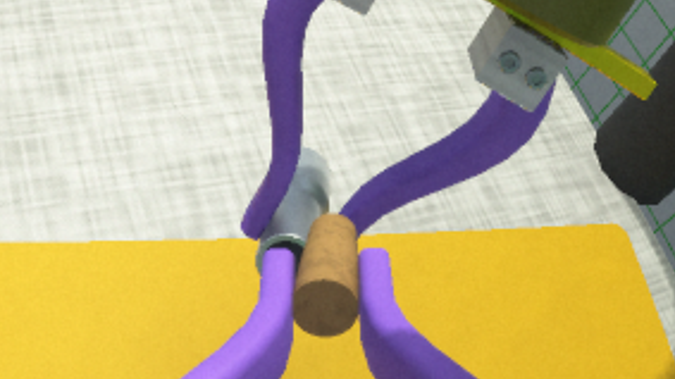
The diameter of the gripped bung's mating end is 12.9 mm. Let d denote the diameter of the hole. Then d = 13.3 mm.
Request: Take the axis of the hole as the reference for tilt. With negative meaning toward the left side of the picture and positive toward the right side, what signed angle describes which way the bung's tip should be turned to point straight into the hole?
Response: -2°
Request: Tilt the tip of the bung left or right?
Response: Left
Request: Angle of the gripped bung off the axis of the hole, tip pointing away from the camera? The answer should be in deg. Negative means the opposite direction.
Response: -3
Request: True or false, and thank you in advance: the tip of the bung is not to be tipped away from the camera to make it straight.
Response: False
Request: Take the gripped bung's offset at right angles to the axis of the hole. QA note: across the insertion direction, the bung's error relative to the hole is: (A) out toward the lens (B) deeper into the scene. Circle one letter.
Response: A
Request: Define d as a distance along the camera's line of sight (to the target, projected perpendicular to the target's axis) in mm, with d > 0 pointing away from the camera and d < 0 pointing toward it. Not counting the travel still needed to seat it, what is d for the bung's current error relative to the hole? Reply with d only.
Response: -20.2
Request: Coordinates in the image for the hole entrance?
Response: (286, 262)
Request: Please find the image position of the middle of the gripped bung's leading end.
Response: (332, 234)
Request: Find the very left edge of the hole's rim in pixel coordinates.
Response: (262, 260)
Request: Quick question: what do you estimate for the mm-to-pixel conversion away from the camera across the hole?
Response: 3.3
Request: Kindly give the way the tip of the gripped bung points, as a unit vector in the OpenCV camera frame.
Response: [0.07, -0.37, 0.93]
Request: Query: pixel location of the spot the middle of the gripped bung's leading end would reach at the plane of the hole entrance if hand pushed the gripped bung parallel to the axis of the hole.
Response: (333, 198)
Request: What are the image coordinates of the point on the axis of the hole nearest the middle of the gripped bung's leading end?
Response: (280, 305)
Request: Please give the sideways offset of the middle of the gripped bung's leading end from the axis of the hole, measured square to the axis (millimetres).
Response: 23.0
